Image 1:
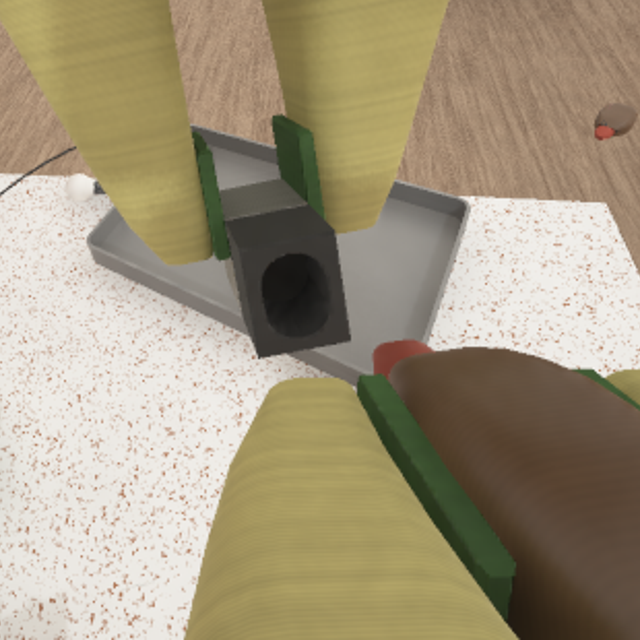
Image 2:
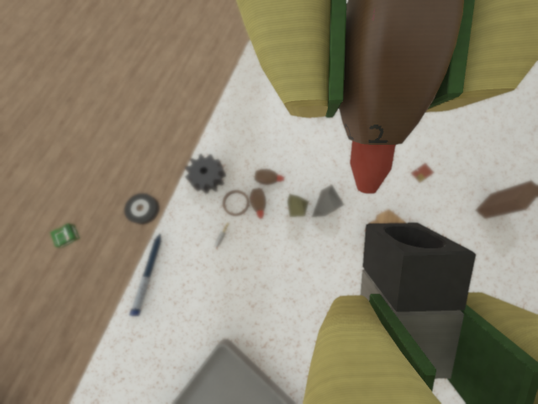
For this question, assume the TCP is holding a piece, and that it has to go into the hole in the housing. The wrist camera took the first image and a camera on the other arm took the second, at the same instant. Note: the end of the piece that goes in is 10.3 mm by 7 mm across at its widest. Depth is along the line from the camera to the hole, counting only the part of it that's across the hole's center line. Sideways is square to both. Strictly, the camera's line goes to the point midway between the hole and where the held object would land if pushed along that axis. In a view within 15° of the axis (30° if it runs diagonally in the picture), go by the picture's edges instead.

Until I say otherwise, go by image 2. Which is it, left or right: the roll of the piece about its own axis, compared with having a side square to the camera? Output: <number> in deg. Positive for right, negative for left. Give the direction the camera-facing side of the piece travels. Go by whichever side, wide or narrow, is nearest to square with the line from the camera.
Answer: 22
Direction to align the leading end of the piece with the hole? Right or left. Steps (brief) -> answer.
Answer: Leading end at (366, 190), hole at (412, 234)
Gap along the axis ≈ 8.0 mm
Pushed straight in, it lands at (363, 225)
Its miss has a component of 49.3 px left
Scale that way ≈ 5.28 px/mm
Offset = 49.3 / 5.28 = 9.3 mm
So: Right
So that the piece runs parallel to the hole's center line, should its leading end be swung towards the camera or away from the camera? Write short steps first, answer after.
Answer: If it were straight, the piece would be seen about 79° from end-on
It's seen about 74° from end-on
Its back end leans 79 - 74 = 5° towards the camera, so its leading end points away from the camera
So: Towards
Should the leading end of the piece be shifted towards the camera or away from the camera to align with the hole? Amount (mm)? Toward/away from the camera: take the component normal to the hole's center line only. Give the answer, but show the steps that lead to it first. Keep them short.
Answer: Image 2: leading end at (366, 190), hole at (412, 234)
Image 1: leading end at (388, 362), hole at (296, 297)
Let g be the gap along the axis, d the offset away from image 2's camera, and s the offset to the right in image 2
s ≈ -9.3 mm
In image 2 it looks 7.8 mm out along the axis: 0.94 g + 0.33 d + 0.03 s = 7.8
In image 1 it looks 5.0 mm across the axis (right is positive): -0.75 d - 0.66 s = 5.0
Solving: g = 8.1 mm, d = 1.5 mm
So: Towards, 1.5 mm
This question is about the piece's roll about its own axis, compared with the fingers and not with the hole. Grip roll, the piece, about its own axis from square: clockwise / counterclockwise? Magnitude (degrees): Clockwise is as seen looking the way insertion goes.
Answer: Counterclockwise, 9 degrees
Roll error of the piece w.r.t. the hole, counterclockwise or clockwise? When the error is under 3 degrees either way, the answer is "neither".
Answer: neither
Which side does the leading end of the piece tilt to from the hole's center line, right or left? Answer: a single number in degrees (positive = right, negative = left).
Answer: -3
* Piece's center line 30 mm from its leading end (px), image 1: (591, 590)
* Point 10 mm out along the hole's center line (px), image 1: (322, 338)
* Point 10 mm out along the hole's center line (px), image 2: (418, 185)
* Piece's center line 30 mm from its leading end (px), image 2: (388, 22)
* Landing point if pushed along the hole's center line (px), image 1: (360, 327)
